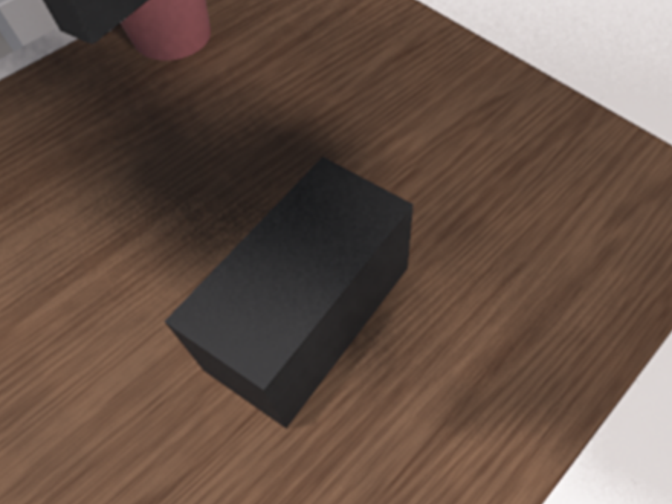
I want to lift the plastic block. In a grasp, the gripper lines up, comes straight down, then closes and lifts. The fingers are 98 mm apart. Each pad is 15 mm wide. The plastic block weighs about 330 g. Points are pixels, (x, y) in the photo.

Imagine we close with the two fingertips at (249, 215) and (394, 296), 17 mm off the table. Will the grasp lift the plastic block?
Yes
